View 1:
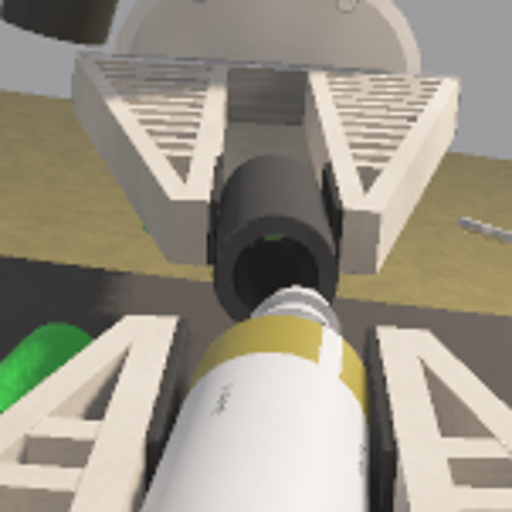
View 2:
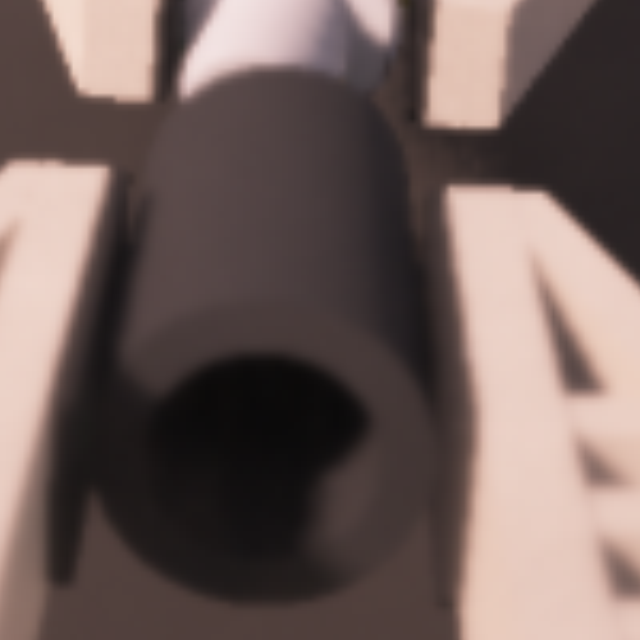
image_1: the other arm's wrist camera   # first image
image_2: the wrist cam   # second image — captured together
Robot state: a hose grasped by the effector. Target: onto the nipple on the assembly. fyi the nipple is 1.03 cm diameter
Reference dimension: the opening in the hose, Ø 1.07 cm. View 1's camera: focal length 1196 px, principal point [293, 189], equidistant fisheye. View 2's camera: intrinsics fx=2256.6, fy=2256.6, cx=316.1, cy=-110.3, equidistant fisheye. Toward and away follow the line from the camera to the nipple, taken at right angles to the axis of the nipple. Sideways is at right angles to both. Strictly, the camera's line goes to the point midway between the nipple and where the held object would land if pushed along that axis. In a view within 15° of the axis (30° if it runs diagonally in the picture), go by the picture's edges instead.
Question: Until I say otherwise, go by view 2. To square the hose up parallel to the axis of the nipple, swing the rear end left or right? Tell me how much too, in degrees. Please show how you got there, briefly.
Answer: Leading end at [277, 187]
30 mm back along its center line: [264, 410]
If it were straight, that would be at [197, 403]
The difference has a component of 64.8 px right
At about 21.41 px/mm, that's 64.8 / 21.41 = 3.0 mm
Its rear end leans asin(3.0 / 30) = 6° that way, so its leading end points left
Answer: Left, 6°

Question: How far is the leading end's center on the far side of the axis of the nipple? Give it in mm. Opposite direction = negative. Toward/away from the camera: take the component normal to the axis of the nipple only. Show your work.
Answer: View 2: leading end at [277, 187], nipple at [247, 112]
View 1: leading end at [275, 276], nipple at [297, 321]
Let g be the gap along the axis, d the offset away from view 2's camera, and s the offset to the right in view 2
s ≈ 3.4 mm
In view 2 it looks 3.3 mm out along the axis: 0.34 g + 0.94 d - 0.03 s = 3.3
In view 1 it looks 4.8 mm out along the axis: 0.35 g - 0.85 d - 0.39 s = 4.8
Solving: g = 14.0 mm, d = -1.4 mm
Answer: -1.4
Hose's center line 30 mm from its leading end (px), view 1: [272, 213]
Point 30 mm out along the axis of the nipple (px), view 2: [170, 287]
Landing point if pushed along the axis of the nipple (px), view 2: [303, 113]
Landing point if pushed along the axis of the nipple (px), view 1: [264, 315]
